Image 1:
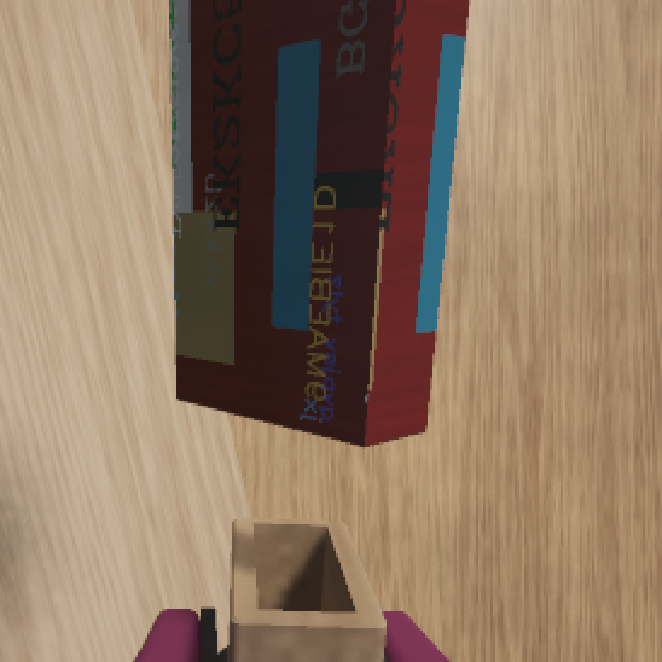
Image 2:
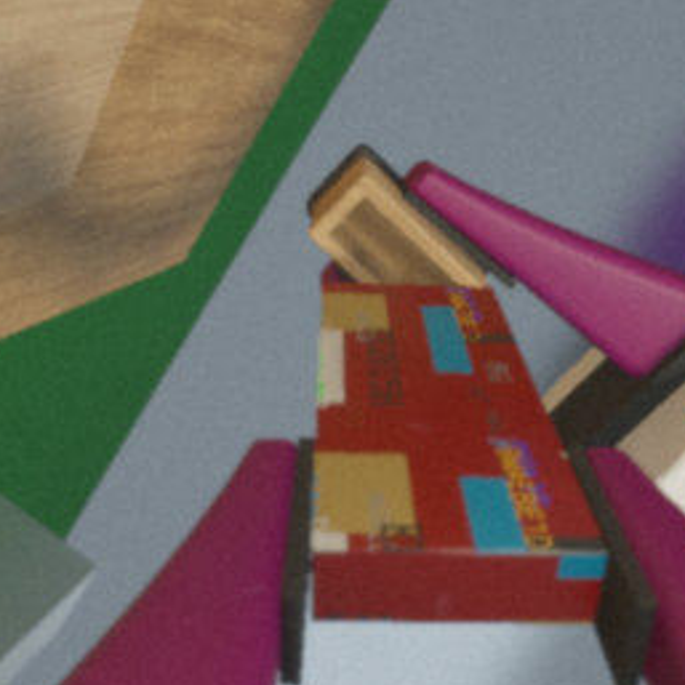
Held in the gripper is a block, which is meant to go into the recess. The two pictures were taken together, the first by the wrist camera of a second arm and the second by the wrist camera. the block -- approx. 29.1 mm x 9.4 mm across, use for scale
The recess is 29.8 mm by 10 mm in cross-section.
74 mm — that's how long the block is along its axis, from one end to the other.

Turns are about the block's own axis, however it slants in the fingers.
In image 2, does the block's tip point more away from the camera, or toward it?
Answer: away
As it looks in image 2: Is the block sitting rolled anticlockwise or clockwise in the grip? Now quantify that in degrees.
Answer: 0°
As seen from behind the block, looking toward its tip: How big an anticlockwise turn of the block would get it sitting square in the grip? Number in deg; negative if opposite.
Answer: 0
